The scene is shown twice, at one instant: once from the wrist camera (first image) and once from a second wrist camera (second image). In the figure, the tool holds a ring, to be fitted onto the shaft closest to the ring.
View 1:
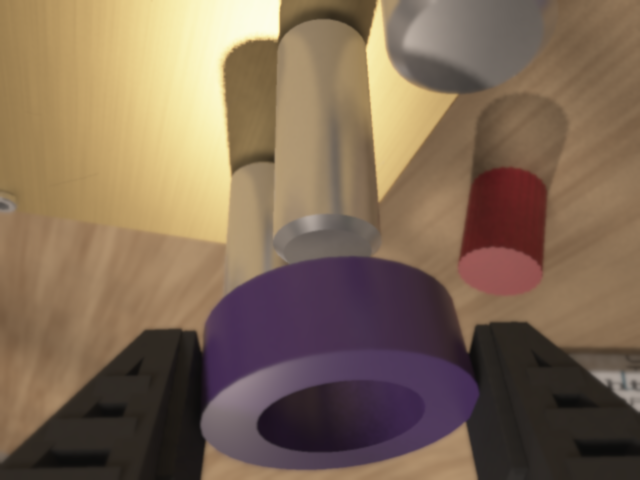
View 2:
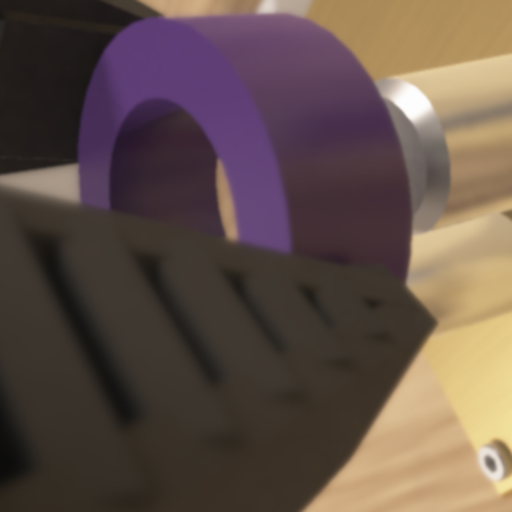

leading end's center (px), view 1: (330,332)
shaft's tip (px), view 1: (327,252)
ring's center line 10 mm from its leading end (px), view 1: (338,401)
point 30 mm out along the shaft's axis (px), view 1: (333,475)
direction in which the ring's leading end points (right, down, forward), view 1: [-0.10, -0.77, 0.63]
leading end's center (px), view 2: (280,198)
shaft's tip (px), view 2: (384,160)
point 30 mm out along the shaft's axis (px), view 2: (91,229)
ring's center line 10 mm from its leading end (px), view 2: (190,214)
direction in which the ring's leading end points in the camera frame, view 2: [0.83, -0.16, 0.53]
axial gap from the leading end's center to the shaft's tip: 11.4 mm
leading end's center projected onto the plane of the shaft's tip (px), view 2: (381,174)
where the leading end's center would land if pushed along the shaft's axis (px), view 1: (327,258)
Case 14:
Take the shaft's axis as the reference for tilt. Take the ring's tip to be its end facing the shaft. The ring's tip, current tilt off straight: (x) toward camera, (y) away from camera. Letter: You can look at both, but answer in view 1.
y
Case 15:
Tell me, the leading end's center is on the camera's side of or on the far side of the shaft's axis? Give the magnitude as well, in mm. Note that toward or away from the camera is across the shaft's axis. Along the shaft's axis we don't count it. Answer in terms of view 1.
far side, 1.6 mm
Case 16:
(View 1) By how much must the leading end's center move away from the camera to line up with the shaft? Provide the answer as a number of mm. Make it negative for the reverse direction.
-1.6
